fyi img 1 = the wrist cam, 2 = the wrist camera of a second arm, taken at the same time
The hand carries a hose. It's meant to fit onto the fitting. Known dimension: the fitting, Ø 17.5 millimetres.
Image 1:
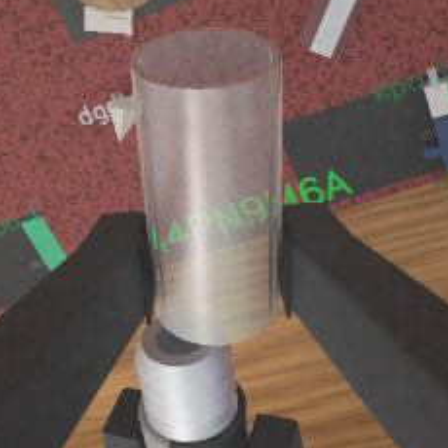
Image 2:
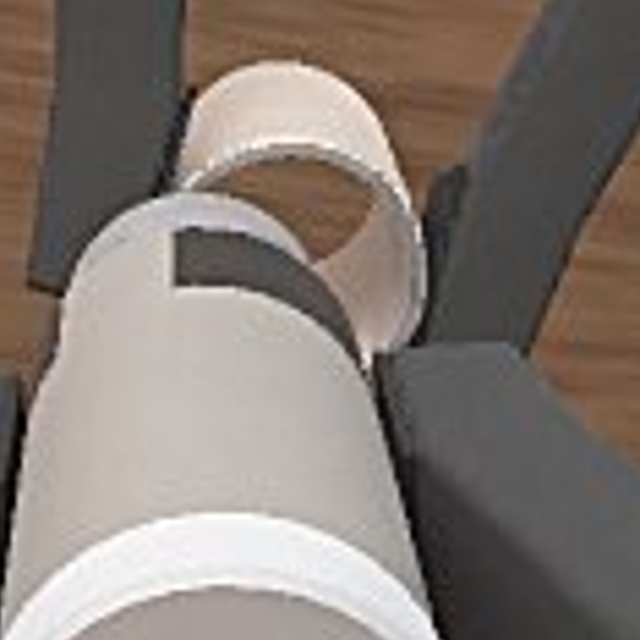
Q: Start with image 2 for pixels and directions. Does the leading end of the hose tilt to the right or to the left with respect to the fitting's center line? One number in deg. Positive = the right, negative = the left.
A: -2
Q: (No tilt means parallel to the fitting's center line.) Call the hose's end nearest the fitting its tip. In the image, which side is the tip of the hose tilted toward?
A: Left
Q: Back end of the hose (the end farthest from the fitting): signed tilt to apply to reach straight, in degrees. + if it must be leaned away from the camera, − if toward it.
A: -4°
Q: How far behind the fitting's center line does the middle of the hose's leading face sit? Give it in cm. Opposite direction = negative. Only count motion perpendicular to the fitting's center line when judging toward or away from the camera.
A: 0.2
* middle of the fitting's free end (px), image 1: [180, 337]
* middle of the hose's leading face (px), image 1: [217, 303]
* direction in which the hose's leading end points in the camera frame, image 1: [0.06, 0.77, 0.63]
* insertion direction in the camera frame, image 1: [0.11, 0.74, 0.67]
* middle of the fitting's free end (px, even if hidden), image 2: [193, 300]
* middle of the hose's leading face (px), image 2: [289, 276]
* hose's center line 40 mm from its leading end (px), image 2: [280, 180]
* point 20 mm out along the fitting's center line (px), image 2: [188, 226]
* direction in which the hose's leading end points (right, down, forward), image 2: [-0.03, 0.31, -0.95]
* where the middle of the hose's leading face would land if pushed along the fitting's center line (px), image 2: [296, 310]
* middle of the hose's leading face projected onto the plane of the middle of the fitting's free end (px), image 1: [221, 339]
